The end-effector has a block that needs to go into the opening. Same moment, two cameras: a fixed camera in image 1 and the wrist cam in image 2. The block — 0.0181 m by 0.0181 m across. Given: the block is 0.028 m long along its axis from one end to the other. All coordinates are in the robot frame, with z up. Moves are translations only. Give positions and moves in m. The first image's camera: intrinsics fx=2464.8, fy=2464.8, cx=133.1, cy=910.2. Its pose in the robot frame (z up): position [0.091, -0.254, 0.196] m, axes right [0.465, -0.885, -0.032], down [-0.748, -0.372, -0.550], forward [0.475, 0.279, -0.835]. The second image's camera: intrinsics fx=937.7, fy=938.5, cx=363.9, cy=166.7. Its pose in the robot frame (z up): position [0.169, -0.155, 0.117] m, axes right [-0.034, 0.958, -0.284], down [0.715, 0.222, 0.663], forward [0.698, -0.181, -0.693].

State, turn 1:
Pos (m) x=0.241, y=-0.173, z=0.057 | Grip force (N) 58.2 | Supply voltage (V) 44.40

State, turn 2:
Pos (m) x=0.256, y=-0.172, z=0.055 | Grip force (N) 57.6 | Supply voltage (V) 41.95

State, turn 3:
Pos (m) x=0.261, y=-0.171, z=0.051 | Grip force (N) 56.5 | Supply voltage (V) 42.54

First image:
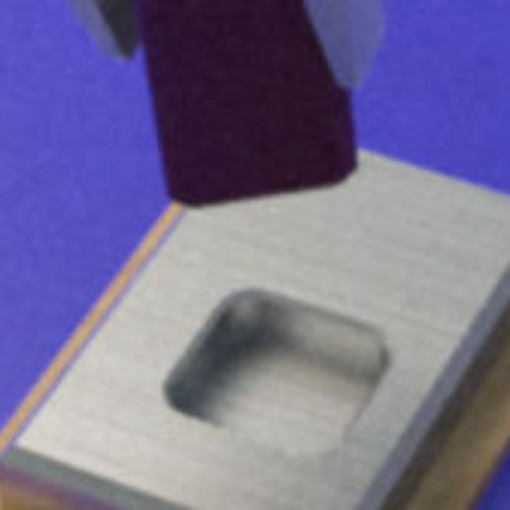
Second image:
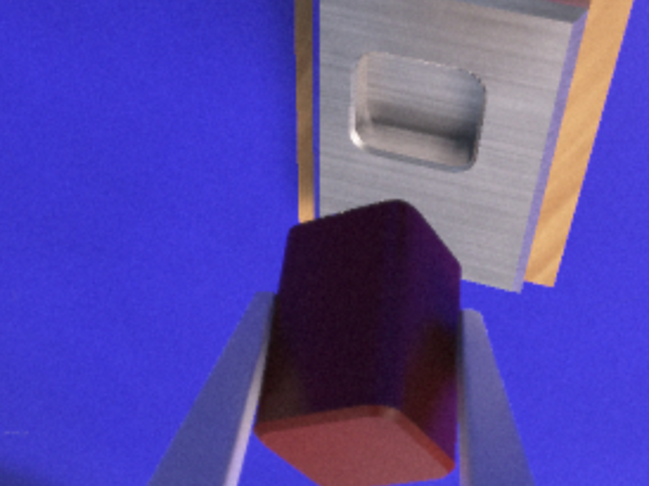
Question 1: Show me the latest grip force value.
56.5 N
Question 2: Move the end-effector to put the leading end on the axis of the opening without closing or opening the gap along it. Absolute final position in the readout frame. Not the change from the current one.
x=0.263, y=-0.173, z=0.051
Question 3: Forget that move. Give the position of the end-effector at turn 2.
x=0.256, y=-0.172, z=0.055
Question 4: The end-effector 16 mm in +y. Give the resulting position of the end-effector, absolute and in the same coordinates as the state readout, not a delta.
x=0.261, y=-0.155, z=0.051
